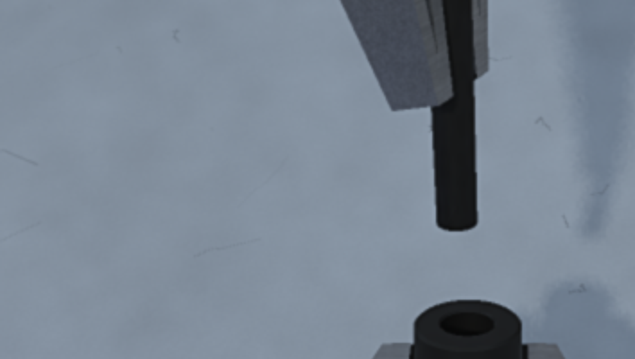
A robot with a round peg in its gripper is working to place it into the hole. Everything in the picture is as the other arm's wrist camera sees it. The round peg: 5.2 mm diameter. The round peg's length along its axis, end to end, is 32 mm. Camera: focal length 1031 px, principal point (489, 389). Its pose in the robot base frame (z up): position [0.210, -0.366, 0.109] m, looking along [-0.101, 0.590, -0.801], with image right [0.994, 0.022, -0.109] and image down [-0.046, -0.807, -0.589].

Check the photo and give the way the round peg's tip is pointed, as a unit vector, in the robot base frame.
[-0.08, -0.34, -0.94]
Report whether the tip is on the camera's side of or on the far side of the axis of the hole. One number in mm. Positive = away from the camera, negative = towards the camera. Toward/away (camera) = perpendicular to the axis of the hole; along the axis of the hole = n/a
+0.6
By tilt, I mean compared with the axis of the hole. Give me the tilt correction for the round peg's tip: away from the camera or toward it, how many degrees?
Toward the camera, 2.4°
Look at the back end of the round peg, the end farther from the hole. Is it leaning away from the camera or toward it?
Toward it
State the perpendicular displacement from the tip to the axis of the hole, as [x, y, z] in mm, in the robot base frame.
[1.2, -0.5, 0.1]
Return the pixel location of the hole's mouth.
(467, 322)
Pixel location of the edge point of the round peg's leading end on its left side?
(436, 223)
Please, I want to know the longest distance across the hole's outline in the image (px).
54 px
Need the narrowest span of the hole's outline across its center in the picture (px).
25 px
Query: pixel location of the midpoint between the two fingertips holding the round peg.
(442, 90)
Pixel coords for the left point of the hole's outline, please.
(440, 322)
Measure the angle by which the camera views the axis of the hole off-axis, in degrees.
62.4°
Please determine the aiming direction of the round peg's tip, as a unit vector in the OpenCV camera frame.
[0.02, 0.83, 0.55]
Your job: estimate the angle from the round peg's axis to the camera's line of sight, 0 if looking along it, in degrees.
65.5°
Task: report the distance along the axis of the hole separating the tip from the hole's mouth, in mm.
13.9 mm
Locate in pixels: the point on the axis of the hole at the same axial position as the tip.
(466, 224)
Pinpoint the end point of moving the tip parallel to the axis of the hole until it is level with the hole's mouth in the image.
(458, 320)
